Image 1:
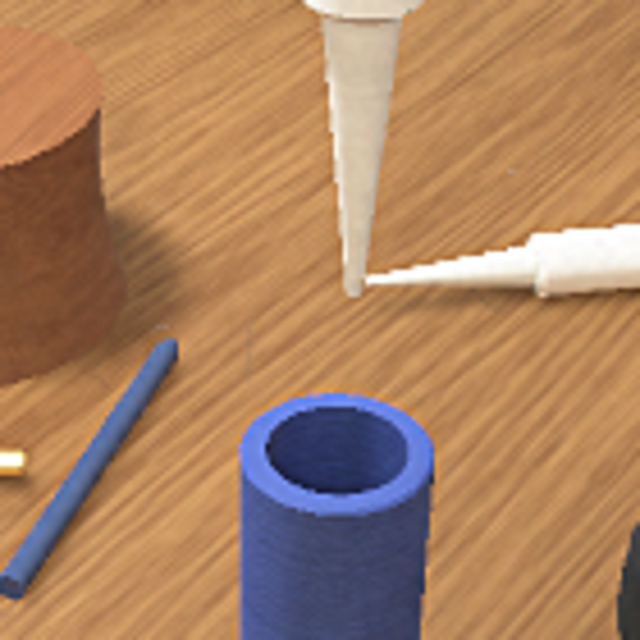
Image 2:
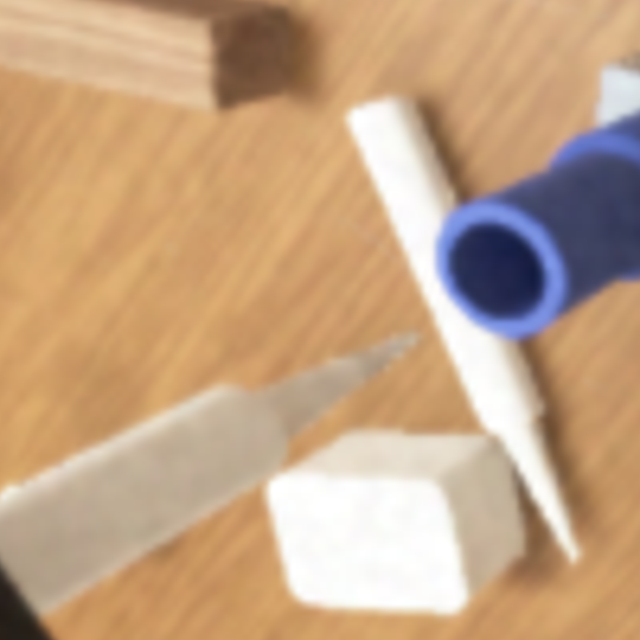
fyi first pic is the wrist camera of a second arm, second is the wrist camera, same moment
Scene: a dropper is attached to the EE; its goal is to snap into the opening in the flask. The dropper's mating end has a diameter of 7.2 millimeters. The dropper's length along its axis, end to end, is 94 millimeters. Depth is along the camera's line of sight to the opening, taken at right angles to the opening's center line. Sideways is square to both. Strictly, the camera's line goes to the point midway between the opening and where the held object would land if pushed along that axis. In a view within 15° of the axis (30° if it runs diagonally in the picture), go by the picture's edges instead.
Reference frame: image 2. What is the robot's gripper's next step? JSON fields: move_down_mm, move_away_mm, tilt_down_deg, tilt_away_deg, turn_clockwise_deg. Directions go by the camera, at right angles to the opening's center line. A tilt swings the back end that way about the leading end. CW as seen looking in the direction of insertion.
{"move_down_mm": -2.1, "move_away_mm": -0.4, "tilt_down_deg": 0, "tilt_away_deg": 0, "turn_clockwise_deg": 0}
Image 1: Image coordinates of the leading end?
[354, 292]
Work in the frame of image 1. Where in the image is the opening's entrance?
[337, 449]
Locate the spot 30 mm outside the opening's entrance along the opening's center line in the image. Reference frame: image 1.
[346, 191]
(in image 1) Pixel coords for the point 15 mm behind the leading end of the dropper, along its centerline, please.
[358, 153]
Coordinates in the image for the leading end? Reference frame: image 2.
[415, 335]
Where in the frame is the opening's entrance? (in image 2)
[497, 271]
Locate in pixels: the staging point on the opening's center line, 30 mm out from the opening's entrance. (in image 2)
[358, 347]
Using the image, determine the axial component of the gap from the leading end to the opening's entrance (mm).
20.2
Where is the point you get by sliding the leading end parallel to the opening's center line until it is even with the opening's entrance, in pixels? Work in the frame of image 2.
[503, 286]
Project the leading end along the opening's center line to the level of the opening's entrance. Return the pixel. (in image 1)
[347, 461]
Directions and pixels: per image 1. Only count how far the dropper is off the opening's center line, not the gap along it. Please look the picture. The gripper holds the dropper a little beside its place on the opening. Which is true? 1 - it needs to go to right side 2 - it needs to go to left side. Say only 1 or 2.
2
